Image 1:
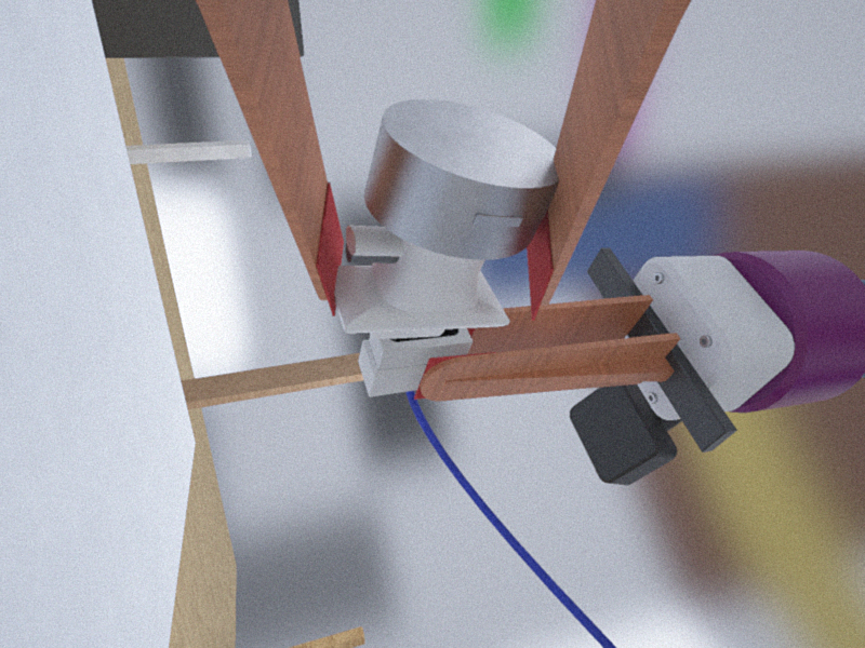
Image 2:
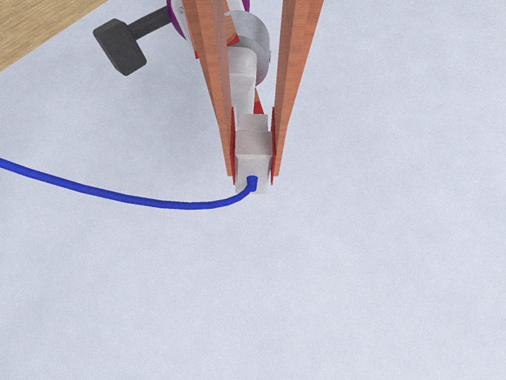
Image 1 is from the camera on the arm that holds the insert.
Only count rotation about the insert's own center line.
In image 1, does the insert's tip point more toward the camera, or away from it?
away
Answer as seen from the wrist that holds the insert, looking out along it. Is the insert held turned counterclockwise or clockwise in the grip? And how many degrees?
20.9° counterclockwise
